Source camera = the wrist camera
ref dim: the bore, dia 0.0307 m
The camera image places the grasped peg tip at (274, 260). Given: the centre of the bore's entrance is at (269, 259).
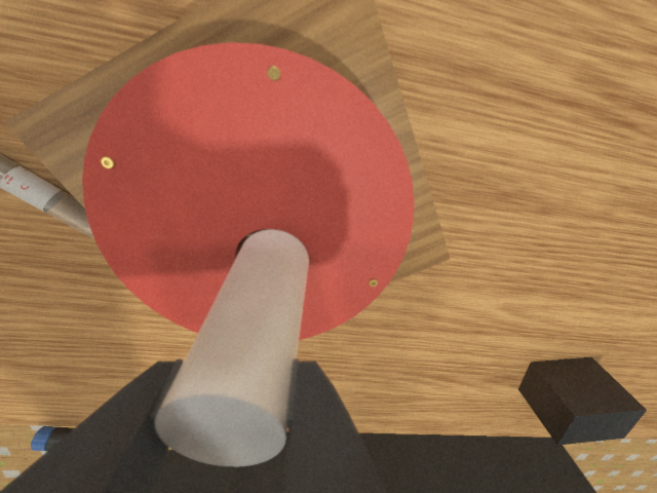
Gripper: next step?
Swing the grasped peg's tail end 6 deg right and 3 deg to the near side, pivoting on its tip. Shift the grasped peg 2.3 mm left and 1.2 mm to the far side. Then guide it straight in.
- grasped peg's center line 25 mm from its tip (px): (263, 296)
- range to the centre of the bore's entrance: 14.2 cm
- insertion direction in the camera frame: [-0.09, -0.48, 0.87]
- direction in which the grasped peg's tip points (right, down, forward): [0.02, -0.51, 0.86]
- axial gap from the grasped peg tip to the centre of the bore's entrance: 1.9 mm
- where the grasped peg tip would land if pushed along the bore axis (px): (275, 257)
